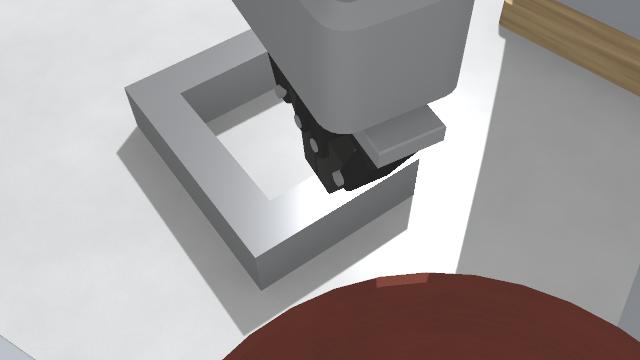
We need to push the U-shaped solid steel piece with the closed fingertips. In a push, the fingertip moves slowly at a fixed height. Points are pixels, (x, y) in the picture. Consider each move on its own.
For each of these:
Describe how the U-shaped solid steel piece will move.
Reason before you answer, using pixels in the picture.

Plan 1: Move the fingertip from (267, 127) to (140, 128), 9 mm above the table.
Center of mass: (248, 150)
Looking along the push, its line passes 20 mm right of the center of mass.
Pushing on the right turns it counterclockwise.
Answer: It slides, and turns counterclockwise by about 20° (seen from above).

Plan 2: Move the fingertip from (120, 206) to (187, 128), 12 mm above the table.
Center of mass: (248, 150)
Looking along the push, its line passes 36 mm left of the center of mass.
Pushing on the left turns it clockwise.
Answer: It slides, and turns clockwise by about 15° (seen from above).
